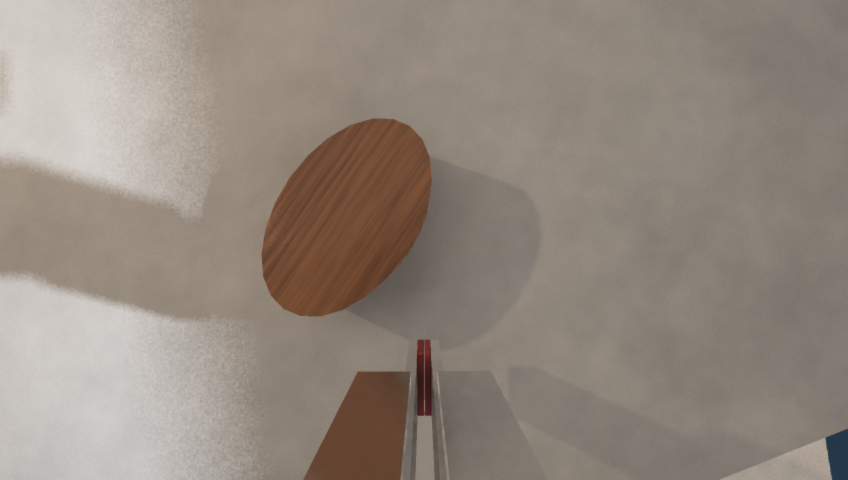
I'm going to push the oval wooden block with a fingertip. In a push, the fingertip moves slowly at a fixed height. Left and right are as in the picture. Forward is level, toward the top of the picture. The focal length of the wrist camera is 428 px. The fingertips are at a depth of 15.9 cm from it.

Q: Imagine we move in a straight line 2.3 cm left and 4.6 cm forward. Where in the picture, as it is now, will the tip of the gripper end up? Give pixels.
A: (362, 243)

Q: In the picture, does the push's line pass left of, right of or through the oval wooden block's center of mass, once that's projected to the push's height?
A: Through it

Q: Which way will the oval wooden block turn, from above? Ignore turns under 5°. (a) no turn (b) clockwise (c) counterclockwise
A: a

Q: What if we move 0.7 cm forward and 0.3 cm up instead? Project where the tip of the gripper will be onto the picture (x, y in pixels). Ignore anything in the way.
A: (424, 350)

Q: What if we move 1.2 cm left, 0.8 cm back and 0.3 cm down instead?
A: (392, 386)

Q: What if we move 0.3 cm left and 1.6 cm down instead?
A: (416, 356)

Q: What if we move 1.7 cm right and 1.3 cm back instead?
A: (468, 402)
